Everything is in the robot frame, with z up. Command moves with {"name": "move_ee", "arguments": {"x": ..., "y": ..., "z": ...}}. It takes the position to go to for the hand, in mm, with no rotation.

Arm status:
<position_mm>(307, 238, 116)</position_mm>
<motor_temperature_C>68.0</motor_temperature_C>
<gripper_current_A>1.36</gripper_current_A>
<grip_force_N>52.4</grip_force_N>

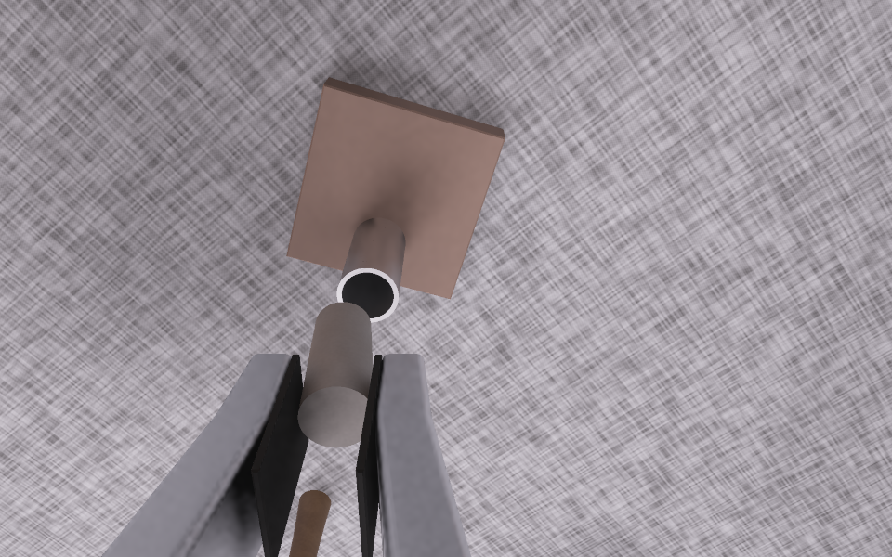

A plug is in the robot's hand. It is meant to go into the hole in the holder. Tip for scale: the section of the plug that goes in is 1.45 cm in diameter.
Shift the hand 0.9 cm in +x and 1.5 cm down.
{"name": "move_ee", "arguments": {"x": 316, "y": 238, "z": 101}}

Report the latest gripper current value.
1.36 A

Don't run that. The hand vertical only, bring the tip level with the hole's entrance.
{"name": "move_ee", "arguments": {"x": 307, "y": 238, "z": 83}}
